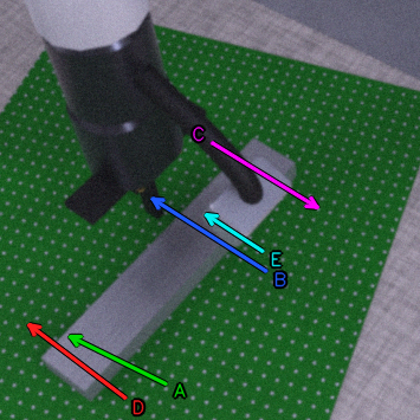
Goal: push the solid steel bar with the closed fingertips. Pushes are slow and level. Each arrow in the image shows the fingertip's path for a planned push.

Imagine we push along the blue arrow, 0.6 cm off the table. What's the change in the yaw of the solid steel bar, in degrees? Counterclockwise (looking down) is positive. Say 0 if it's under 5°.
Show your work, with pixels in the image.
The push goes from (265, 270) to (152, 199).
In the image, it goes mostly left.
The center of mass is at (178, 260).
The push's line passes above the center of mass.
Pushing left, above the center of mass, turns it counterclockwise.
Answer: 38
